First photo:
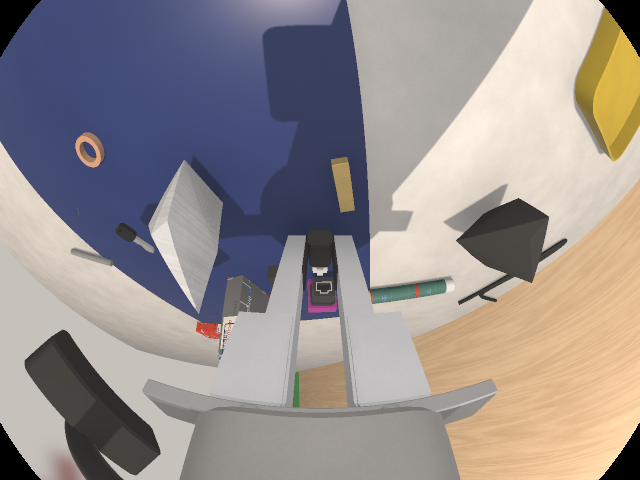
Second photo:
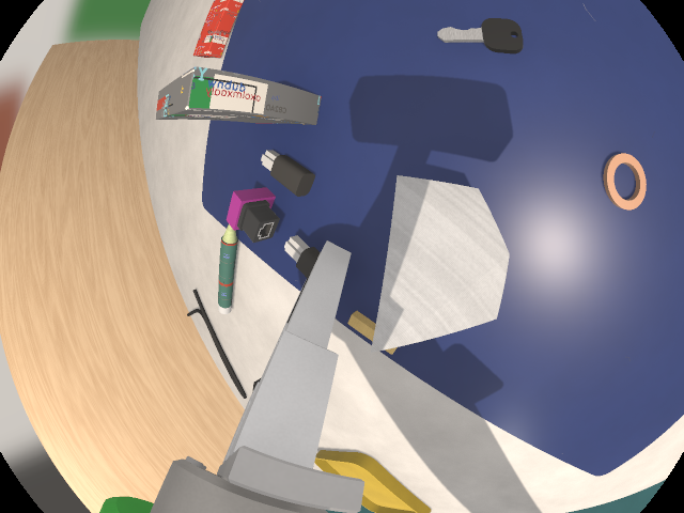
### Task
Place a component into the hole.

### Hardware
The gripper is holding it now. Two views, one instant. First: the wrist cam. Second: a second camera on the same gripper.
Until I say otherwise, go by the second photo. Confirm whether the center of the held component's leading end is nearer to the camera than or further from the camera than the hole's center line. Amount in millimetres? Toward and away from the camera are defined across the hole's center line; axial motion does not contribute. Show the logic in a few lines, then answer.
The second photo: tip at [290, 242], hole at [266, 230]
The first photo: tip at [319, 269], hole at [323, 286]
Let g be the gap along the axis, d the offset away from the second photo's camera, and s the offset to the right in the second photo
s ≈ 7.4 mm
In the second photo it looks 17.0 mm out along the axis: 0.85 g + 0.53 d - 0.01 s = 17.0
In the first photo it looks -5.7 mm across the axis (right is positive): 0.53 d - 0.85 s = -5.7
Solving: g = 19.4 mm, d = 1.1 mm
Final answer: further, 1.1 mm

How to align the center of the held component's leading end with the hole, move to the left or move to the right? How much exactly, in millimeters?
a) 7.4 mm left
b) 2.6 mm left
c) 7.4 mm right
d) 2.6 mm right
a

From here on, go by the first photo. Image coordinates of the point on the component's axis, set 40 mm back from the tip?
[319, 241]

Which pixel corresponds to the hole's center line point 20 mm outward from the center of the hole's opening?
[325, 275]

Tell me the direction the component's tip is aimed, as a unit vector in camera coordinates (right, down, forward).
[0.00, 0.59, 0.81]

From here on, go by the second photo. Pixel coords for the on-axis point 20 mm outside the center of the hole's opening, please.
[282, 249]

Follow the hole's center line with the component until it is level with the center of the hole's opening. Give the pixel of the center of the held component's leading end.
[274, 224]

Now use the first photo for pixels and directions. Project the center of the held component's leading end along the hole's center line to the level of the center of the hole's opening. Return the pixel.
[318, 280]

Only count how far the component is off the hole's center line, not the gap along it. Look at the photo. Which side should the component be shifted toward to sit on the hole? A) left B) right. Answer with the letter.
B

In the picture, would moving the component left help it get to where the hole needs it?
No
